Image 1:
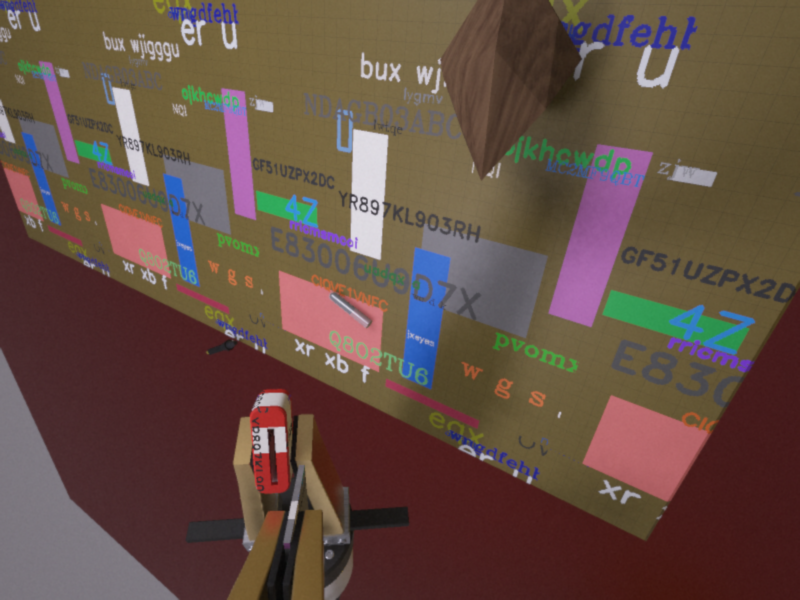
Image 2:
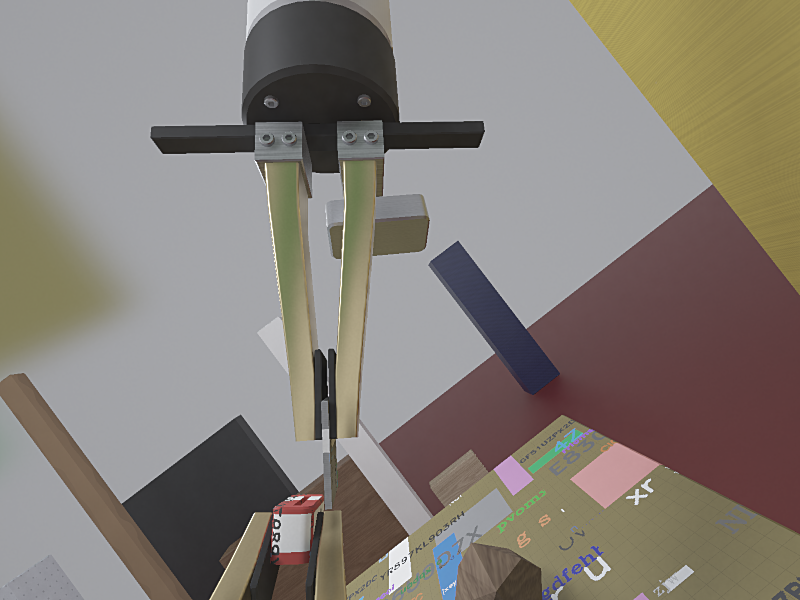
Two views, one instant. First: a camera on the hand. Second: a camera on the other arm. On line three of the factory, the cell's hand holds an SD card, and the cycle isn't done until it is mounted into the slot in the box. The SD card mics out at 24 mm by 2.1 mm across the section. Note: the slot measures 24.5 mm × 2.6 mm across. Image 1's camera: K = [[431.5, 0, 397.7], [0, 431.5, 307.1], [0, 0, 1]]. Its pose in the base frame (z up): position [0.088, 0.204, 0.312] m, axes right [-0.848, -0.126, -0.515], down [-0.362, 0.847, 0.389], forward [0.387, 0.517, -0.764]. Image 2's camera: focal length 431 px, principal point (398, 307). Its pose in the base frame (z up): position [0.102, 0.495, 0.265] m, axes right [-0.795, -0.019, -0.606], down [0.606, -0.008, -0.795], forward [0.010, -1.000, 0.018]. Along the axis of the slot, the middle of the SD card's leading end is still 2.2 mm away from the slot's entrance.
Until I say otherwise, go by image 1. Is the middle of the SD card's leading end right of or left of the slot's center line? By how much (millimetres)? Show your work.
Leading end at (304, 488), slot at (272, 457)
Gap along the axis ≈ 2.2 mm
Pushed straight in, it lands at (304, 484)
Its miss has a component of 36.7 px right
Scale that way ≈ 2.64 px/mm
Offset = 36.7 / 2.64 = 13.9 mm
Answer: Right, 13.9 mm

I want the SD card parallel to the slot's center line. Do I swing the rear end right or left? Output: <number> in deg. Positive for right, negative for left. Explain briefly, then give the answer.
Leading end at (304, 488)
10 mm back along its center line: (300, 509)
If it were straight, that would be at (301, 506)
The difference has a component of 0.5 px left
At about 2.78 px/mm, that's 0.5 / 2.78 = 0.2 mm
Its rear end leans asin(0.2 / 10) = 1° that way, so its leading end points right
Answer: 1

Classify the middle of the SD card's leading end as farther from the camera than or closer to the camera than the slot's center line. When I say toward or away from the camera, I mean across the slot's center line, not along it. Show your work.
Image 1: leading end at (304, 488), slot at (272, 457)
Image 2: leading end at (332, 497), slot at (302, 500)
Let g be the gap along the axis, d the offset away from image 1's camera, and s the offset to the right in image 1
s ≈ 13.9 mm
In image 1 it looks 8.6 mm out along the axis: 0.57 g + 0.82 d - 0.06 s = 8.6
In image 2 it looks 0.6 mm out along the axis: 0.99 g - 0.1 d - 0.04 s = 0.6
Solving: g = 2.2 mm, d = 10.0 mm
Answer: Farther

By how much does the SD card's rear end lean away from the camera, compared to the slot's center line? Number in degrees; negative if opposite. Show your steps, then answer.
Leading end at (304, 488)
10 mm back along its center line: (300, 509)
If it were straight, that would be at (301, 506)
The difference has a component of 4.2 px farther from the camera
At about 2.36 px/mm, that's 4.2 / 2.36 = 1.8 mm
Its rear end leans asin(1.8 / 10) = 10° that way, so its leading end points closer to the camera
Answer: 10

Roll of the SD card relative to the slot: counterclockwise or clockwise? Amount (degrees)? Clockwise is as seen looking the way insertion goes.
0°

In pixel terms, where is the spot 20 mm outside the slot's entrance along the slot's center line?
(262, 492)

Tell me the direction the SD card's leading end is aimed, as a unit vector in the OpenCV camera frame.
[-0.06, -0.42, 0.91]

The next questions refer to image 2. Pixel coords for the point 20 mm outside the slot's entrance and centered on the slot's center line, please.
(305, 441)

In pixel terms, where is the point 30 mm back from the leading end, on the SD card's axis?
(328, 404)

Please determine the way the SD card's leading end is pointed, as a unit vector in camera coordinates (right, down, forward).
[0.06, 0.99, -0.13]

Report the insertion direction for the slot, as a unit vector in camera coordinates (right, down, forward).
[0.01, 0.95, -0.30]

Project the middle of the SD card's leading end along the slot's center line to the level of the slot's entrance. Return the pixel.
(331, 504)

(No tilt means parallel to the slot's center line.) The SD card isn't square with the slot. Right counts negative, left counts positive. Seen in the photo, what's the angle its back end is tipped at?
4°
